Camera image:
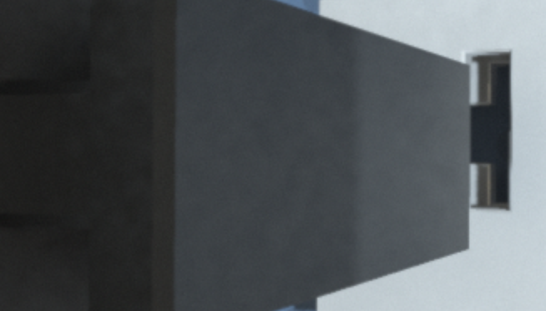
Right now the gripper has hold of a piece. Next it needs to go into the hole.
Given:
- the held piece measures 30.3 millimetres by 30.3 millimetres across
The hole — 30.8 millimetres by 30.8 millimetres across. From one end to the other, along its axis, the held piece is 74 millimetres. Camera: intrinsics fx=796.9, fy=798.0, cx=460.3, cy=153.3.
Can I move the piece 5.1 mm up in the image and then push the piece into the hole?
Yes. It's already straight, so go ahead.
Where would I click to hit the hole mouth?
(435, 131)
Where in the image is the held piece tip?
(389, 156)
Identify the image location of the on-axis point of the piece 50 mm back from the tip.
(202, 155)
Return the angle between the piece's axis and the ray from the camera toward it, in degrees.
25°
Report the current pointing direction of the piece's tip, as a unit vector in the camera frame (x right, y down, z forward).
[0.34, 0.01, 0.94]
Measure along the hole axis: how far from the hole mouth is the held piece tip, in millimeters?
22.7 mm
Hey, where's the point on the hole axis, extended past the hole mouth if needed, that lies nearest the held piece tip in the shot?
(389, 126)
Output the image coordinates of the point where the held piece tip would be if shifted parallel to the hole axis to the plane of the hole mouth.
(434, 156)
